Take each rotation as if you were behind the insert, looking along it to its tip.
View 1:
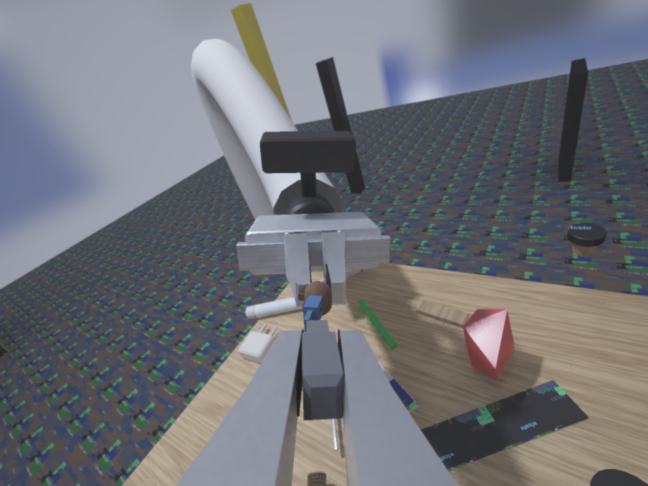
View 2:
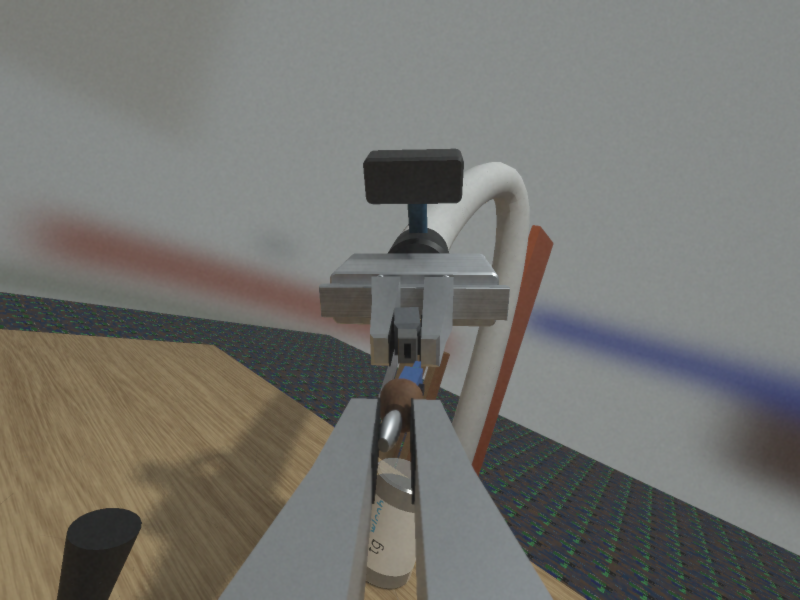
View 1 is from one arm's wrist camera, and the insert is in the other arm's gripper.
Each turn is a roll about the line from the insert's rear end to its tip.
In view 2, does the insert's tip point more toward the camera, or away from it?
away
